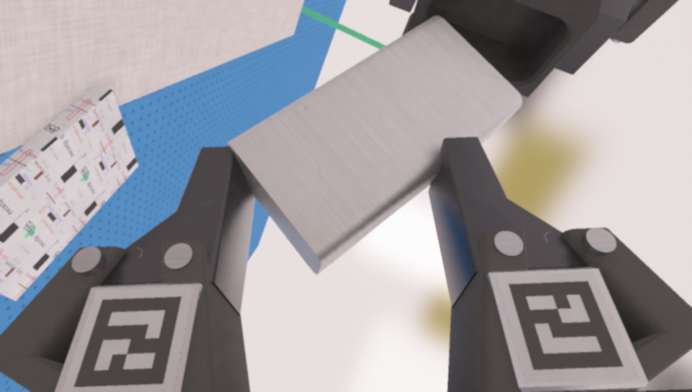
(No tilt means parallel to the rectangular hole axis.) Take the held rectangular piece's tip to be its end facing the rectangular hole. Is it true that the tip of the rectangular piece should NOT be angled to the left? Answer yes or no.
no
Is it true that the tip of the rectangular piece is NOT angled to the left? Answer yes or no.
yes
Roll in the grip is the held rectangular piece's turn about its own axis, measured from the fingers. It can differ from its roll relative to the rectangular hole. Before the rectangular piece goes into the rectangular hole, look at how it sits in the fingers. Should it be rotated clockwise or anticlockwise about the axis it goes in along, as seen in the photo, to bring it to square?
It should be rotated anticlockwise.
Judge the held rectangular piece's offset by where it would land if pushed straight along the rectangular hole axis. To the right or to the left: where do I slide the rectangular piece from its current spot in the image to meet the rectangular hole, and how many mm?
To the right, 1.9 mm
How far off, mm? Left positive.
1.9 mm
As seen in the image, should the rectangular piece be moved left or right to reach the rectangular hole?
Right
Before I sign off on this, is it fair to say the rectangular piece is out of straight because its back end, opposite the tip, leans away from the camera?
No
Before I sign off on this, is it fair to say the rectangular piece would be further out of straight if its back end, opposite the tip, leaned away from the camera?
No
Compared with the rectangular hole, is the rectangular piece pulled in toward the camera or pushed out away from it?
Pushed out
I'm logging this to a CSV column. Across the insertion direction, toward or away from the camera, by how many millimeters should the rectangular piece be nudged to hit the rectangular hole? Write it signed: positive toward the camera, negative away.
3.0
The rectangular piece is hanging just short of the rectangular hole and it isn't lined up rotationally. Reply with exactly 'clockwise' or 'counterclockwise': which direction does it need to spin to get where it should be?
counterclockwise
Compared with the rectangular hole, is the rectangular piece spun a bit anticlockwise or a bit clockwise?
clockwise
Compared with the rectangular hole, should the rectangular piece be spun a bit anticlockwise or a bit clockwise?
anticlockwise
